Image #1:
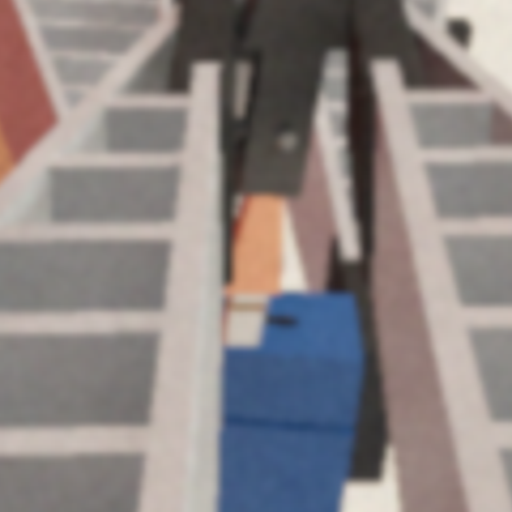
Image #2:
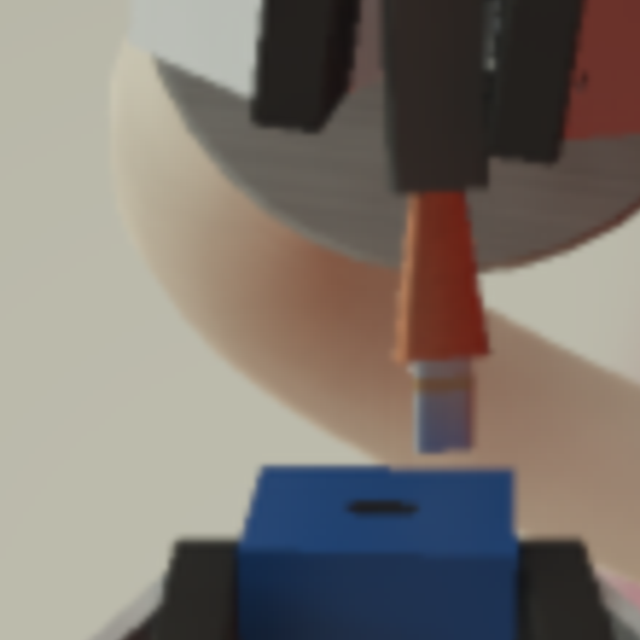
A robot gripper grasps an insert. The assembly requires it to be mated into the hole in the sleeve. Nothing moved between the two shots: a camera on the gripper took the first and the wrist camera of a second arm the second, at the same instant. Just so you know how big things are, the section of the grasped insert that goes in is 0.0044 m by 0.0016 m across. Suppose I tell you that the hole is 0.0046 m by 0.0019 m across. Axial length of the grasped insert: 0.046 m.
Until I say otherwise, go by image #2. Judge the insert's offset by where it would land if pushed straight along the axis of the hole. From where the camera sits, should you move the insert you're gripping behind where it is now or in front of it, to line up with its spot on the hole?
In front
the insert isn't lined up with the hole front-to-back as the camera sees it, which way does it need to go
forward, toward the camera
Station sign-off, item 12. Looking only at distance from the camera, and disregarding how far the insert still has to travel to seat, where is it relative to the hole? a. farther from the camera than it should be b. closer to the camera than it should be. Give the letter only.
a
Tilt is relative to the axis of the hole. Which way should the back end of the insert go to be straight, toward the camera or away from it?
Toward the camera, by 6°.
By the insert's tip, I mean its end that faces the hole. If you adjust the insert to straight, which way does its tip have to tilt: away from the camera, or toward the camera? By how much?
Away from the camera, 6 degrees
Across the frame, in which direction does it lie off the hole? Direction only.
right
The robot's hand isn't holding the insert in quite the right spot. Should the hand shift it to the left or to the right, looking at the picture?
It should shift it to the left.
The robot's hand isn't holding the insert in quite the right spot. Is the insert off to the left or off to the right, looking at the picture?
It's off to the right.
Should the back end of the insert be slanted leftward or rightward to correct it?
It should be slanted rightward.
